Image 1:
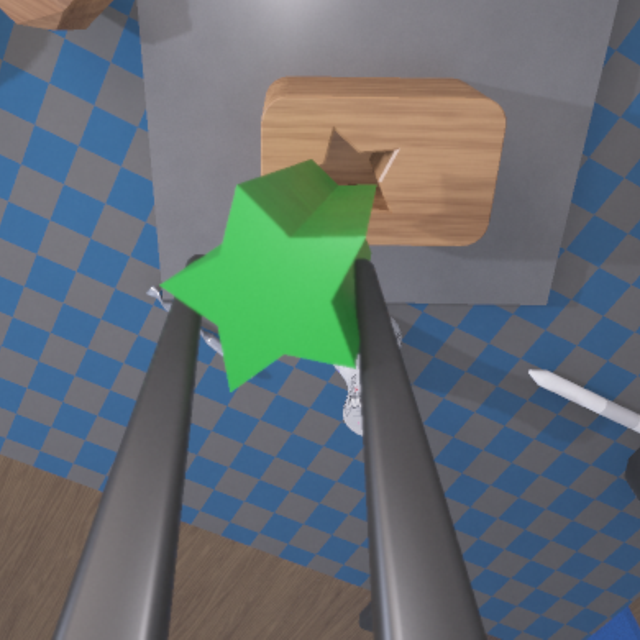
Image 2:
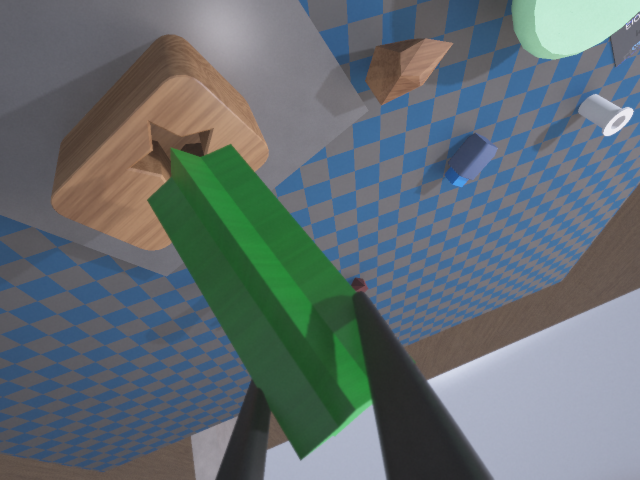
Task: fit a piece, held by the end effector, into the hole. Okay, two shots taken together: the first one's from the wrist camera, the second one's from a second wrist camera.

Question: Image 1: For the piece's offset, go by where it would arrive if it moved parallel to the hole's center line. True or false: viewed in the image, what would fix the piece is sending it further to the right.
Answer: True
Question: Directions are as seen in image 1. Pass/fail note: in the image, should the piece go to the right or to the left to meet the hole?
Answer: To the right
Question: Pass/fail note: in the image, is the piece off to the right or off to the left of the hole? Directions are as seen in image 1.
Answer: Off to the left
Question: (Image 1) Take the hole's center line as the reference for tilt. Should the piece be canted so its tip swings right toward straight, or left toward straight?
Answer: Left
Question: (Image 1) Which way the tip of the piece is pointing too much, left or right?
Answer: It points too much to the right.
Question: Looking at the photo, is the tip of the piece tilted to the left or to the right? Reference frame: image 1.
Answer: To the right.
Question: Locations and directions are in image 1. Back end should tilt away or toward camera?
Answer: away
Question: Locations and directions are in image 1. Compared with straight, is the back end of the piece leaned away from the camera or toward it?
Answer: Toward the camera
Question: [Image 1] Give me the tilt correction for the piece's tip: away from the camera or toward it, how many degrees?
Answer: Toward the camera, 16°
